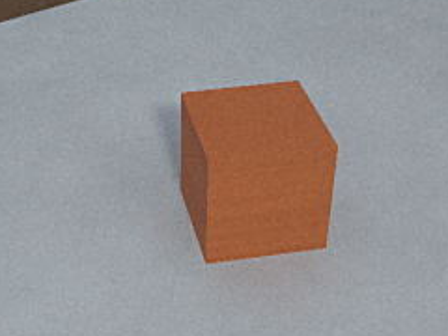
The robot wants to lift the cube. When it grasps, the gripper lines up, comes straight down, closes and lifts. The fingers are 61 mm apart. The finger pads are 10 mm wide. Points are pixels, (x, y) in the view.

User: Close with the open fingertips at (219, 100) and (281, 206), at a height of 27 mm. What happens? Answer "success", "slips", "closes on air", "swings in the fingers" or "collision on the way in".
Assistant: success
